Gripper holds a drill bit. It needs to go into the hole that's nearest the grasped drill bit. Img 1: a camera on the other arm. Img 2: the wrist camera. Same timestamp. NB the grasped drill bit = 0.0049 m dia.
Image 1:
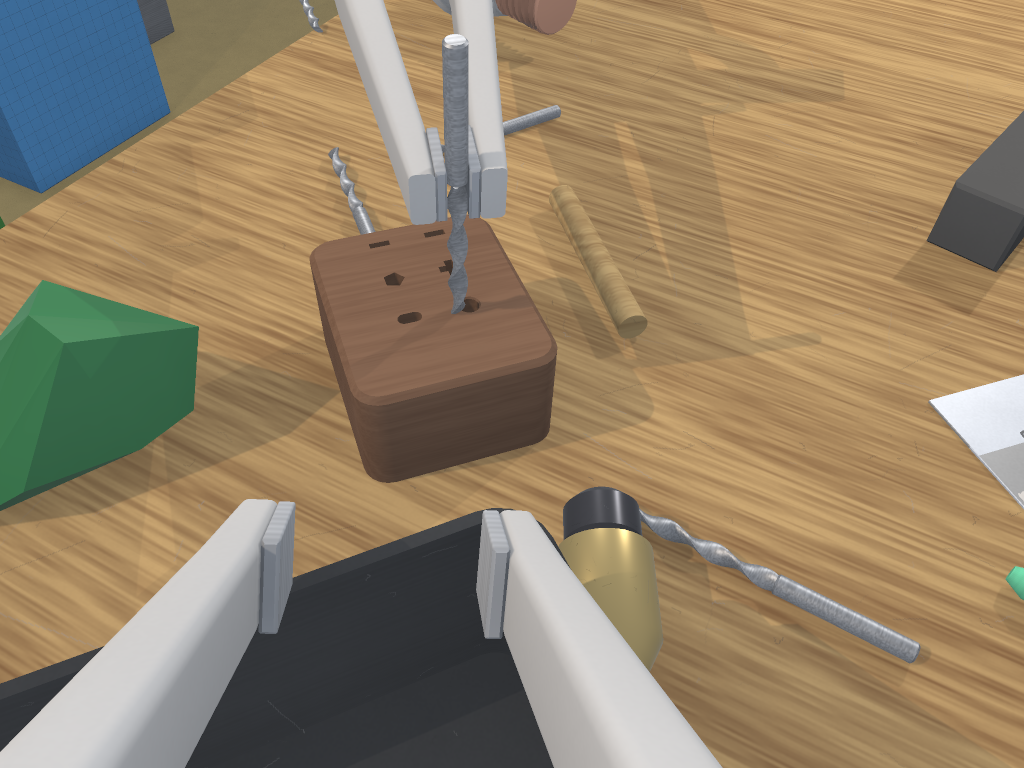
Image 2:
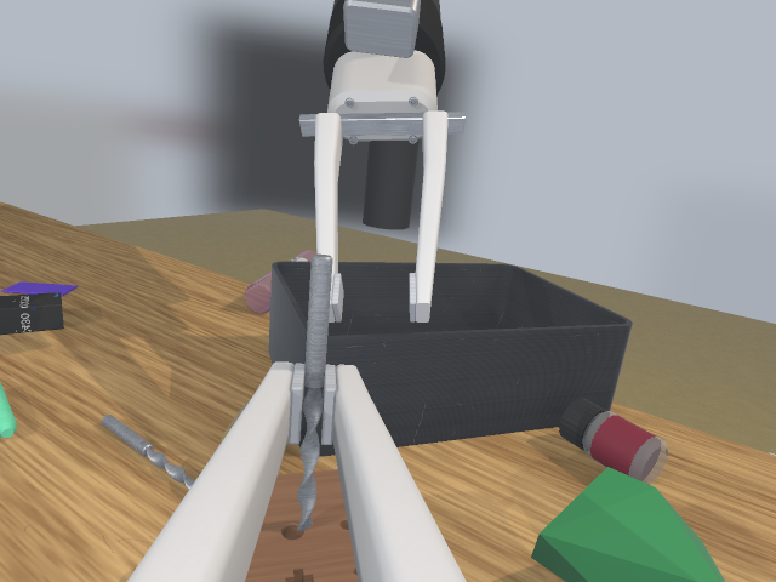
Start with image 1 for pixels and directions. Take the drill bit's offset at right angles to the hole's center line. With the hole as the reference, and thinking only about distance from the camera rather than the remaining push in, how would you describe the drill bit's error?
Closer to the camera than the target
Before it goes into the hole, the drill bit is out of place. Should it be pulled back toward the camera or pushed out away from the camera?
Pushed out
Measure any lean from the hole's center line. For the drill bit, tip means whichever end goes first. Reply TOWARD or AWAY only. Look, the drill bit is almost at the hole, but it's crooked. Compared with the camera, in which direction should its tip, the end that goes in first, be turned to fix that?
TOWARD
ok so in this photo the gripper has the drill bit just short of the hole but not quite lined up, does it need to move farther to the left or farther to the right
farther to the right
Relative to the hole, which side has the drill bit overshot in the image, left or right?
Left
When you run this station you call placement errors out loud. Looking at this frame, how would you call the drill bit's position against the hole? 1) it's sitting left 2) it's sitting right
1
